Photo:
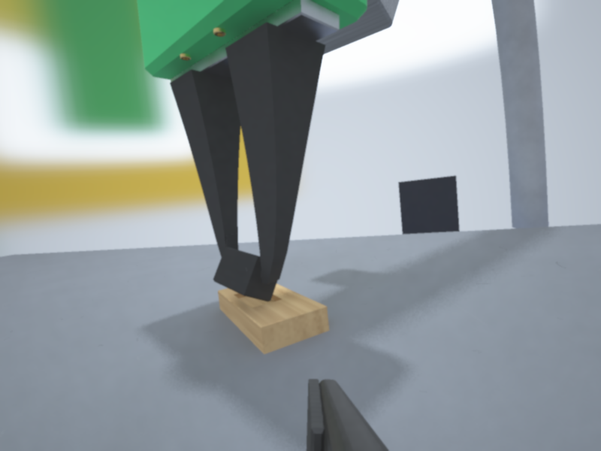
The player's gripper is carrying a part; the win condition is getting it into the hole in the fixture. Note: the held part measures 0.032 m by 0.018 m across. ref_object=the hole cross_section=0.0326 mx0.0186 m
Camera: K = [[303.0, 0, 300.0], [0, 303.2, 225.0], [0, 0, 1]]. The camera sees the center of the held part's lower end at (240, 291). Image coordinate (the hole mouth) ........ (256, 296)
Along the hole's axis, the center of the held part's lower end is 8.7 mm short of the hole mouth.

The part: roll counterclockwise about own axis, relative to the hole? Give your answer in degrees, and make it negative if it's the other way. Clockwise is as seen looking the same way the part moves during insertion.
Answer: 15.5
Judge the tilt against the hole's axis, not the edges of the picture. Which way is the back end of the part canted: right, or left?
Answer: It's canted right.
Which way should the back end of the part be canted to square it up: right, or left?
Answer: It should be canted left.
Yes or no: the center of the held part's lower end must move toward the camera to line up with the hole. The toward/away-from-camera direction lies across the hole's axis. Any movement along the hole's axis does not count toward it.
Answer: No
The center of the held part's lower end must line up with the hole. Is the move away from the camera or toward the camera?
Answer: Away
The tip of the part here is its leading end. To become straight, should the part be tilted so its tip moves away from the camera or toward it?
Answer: It should be tilted so its tip moves away from the camera.
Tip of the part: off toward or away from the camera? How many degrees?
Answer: Toward, 10.7°
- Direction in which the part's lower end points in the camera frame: [-0.32, 0.93, -0.18]
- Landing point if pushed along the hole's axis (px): (242, 306)
